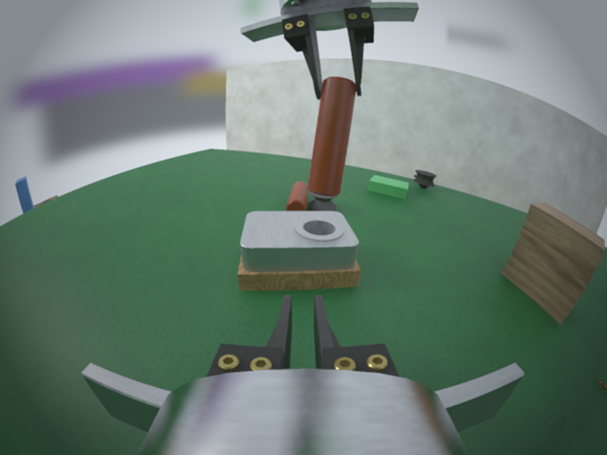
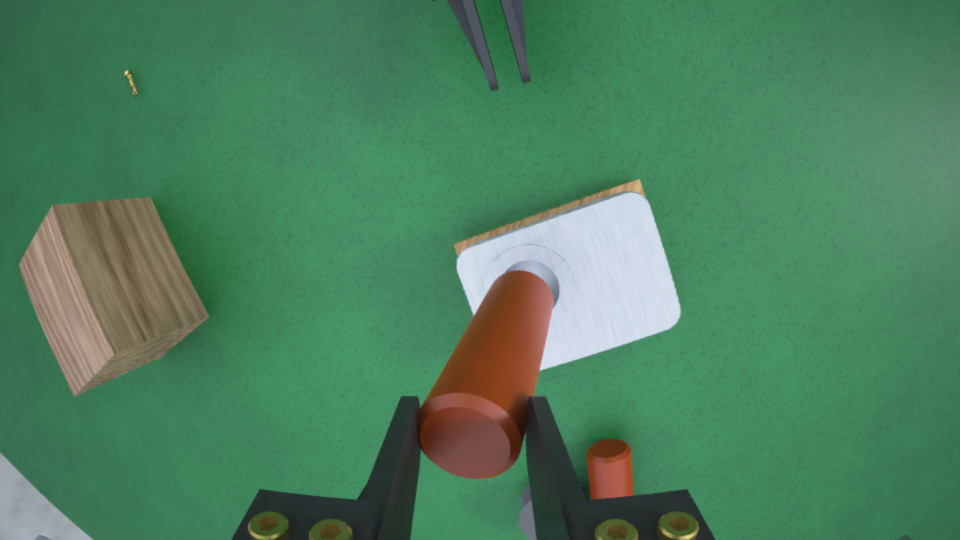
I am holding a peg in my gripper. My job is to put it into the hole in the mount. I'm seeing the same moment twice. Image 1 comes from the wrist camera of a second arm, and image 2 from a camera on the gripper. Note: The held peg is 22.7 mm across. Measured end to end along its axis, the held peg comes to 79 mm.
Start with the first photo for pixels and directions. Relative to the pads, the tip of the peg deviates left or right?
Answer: Left
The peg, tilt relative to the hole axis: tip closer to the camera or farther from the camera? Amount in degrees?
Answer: 9 deg closer
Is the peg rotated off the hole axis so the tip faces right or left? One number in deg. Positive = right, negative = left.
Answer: -4
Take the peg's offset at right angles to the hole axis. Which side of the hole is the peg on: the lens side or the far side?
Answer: the lens side
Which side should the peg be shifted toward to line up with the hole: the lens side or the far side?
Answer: the far side
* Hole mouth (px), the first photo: (319,227)
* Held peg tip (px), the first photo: (323,193)
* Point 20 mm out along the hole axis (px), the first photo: (321,202)
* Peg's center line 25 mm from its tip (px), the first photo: (328,157)
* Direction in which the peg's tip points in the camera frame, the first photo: [-0.14, 0.93, 0.33]
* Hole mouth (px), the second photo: (529,290)
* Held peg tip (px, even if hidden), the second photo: (520,299)
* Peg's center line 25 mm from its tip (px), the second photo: (509,331)
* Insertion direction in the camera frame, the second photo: [0.18, -0.15, 0.97]
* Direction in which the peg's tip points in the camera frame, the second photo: [0.23, -0.30, 0.92]
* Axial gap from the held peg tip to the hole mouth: 27.7 mm
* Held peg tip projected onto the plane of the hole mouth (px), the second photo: (527,284)
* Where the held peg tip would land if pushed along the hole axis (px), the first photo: (320,229)
